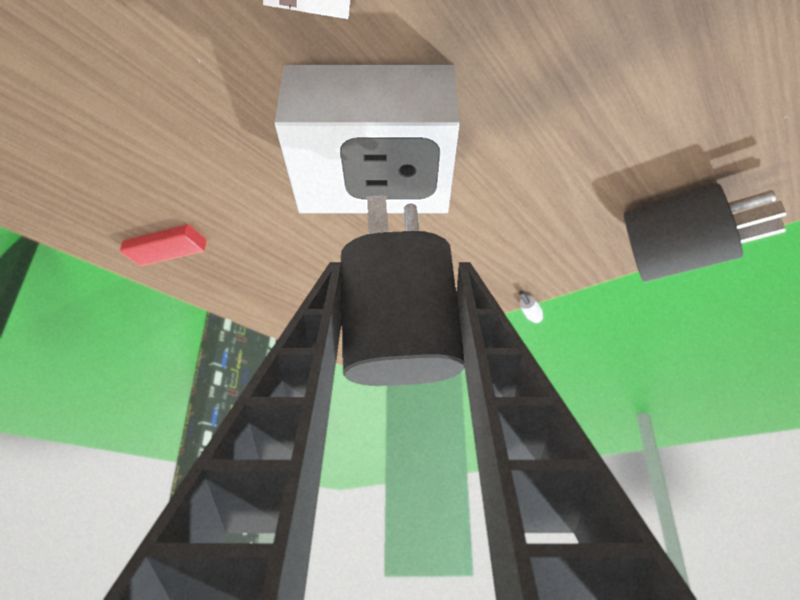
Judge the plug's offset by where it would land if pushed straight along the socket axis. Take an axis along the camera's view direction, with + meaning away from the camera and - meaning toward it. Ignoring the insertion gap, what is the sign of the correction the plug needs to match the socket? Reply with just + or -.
+
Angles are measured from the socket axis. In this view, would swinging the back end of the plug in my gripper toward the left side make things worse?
No
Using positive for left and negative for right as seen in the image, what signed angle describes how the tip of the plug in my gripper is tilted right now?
4°
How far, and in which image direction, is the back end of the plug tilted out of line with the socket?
4° to the right
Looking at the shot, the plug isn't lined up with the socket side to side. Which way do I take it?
Left
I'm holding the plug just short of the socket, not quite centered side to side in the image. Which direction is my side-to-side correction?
Leftward.
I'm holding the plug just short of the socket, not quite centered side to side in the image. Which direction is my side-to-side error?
Rightward.
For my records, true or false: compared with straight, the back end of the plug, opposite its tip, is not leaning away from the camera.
False
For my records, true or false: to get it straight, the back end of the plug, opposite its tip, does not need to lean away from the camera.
True
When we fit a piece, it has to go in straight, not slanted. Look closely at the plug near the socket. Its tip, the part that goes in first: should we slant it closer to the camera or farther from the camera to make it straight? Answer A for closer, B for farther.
B
